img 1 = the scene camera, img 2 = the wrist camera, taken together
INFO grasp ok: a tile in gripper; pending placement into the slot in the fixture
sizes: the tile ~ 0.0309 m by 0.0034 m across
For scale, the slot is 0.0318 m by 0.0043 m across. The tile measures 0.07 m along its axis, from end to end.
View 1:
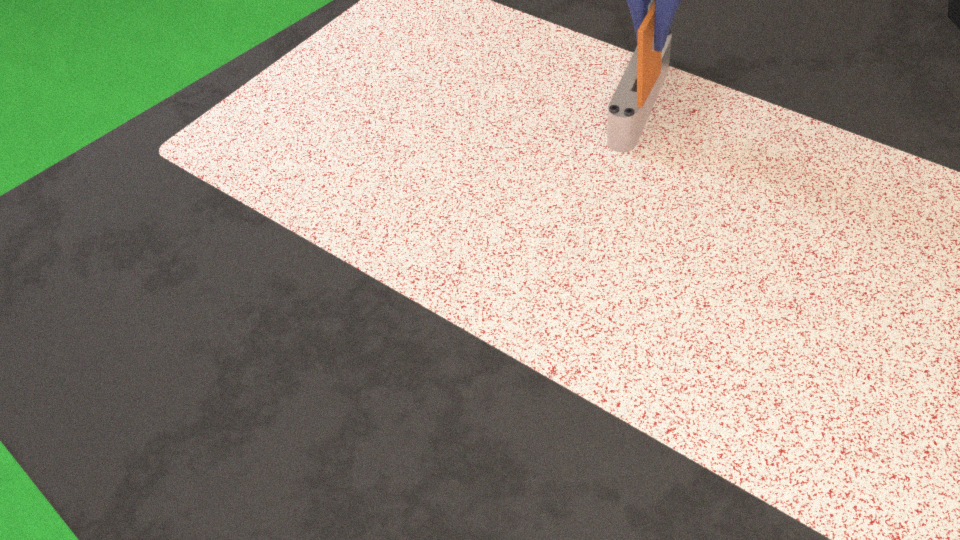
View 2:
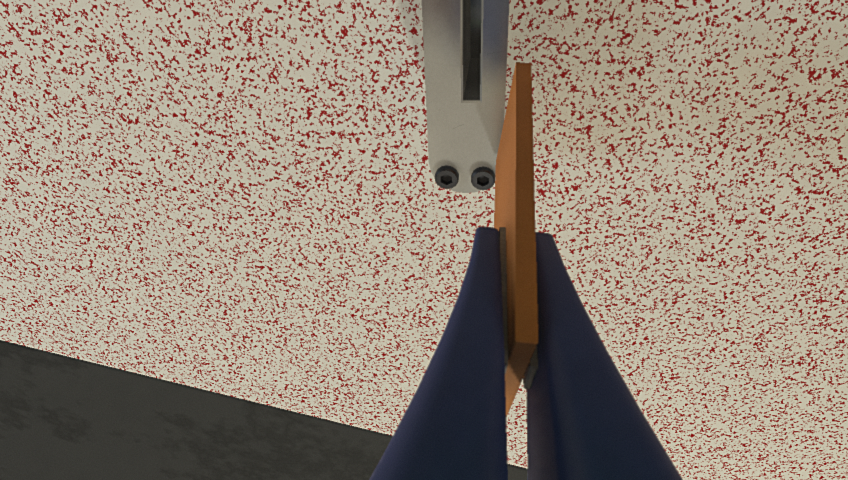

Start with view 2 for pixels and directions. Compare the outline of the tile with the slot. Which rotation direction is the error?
Clockwise
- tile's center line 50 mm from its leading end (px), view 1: (650, 35)
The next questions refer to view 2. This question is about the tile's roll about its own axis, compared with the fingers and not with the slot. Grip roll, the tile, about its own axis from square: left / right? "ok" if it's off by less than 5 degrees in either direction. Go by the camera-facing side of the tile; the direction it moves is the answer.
ok
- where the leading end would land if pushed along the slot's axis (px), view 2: (512, 107)
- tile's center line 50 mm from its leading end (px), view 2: (510, 288)
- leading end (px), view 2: (512, 116)
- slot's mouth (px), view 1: (640, 76)
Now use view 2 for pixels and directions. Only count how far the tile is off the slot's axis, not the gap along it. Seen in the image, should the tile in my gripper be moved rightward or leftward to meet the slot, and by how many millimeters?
Leftward, 11.3 mm
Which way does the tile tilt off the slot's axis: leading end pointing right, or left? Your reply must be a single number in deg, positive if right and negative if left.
-2
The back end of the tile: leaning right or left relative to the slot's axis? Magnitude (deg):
right, 2 degrees
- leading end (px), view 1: (648, 89)
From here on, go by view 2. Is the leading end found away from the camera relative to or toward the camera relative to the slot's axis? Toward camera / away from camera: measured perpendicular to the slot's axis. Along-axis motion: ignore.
away
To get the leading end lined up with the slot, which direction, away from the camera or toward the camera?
toward
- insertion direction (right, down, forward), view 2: [0.13, -0.62, 0.77]
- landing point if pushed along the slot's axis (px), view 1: (648, 95)
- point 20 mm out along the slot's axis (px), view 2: (465, 72)
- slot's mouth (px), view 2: (471, 38)
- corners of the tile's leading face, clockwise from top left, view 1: (655, 71), (660, 72), (641, 108), (636, 106)
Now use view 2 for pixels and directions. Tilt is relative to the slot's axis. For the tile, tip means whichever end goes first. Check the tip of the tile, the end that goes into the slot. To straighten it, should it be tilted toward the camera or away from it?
Away from it
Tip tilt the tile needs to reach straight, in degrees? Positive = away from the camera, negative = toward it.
+13°
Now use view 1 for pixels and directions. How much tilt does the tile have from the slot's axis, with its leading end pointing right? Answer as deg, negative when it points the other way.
+2
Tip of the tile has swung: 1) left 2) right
2
